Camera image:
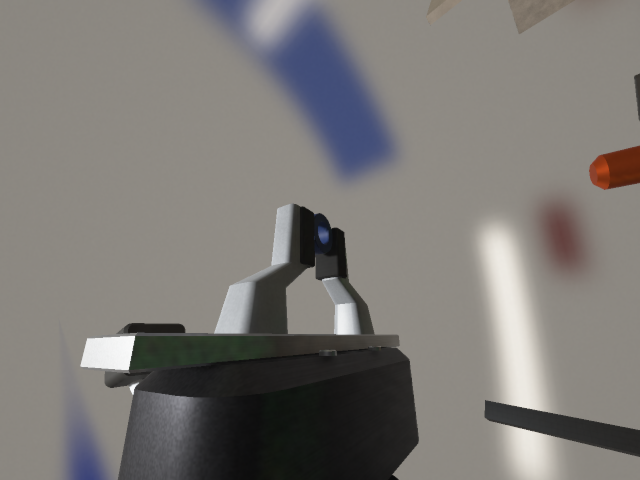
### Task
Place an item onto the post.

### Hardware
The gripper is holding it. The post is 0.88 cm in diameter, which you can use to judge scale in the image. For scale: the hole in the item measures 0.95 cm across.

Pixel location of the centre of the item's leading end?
(323, 233)
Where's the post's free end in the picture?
(593, 174)
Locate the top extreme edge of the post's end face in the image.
(591, 164)
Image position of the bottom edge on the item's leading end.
(327, 252)
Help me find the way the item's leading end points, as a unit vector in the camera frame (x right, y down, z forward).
[0.87, -0.14, -0.46]
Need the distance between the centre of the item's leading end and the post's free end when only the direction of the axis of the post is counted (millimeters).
81.2
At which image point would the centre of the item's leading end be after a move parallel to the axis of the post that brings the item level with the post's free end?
(593, 175)
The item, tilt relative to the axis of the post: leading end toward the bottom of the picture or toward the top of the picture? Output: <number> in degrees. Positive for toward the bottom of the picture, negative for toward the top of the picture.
1.3
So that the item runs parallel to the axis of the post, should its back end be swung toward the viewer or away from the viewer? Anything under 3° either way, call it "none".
Away
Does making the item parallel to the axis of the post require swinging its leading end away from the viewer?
No
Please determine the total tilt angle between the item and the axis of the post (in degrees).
4.1
